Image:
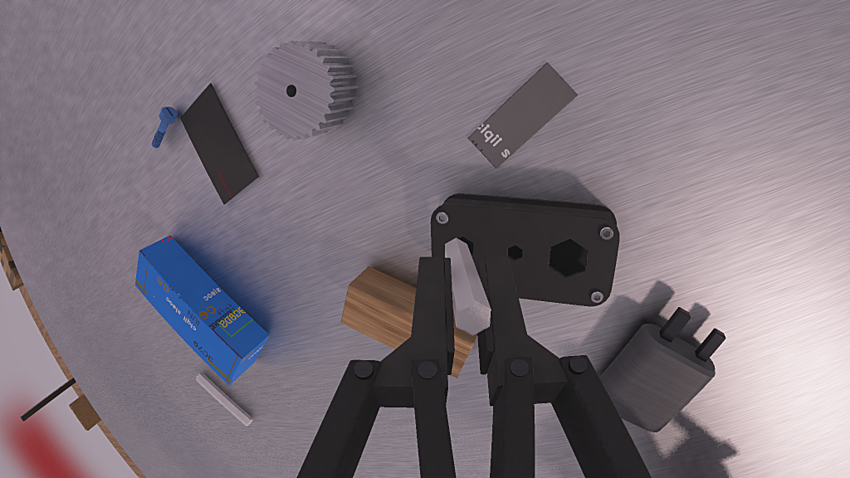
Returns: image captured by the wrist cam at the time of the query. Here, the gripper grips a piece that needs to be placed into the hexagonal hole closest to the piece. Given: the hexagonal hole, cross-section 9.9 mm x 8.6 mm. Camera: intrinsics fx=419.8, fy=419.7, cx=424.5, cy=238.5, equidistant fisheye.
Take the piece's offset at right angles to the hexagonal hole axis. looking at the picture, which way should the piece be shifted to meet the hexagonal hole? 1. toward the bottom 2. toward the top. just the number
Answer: 1
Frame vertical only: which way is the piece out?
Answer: Toward the top
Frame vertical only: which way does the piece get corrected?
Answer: Toward the bottom
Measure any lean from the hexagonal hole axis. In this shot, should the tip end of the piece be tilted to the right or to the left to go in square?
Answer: It should be tilted to the right.
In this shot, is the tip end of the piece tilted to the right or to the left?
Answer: It's tilted to the left.
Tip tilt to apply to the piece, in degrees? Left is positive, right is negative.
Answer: -19.6°
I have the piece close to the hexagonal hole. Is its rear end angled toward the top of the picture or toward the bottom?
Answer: Top
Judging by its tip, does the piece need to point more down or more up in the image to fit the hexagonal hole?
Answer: up
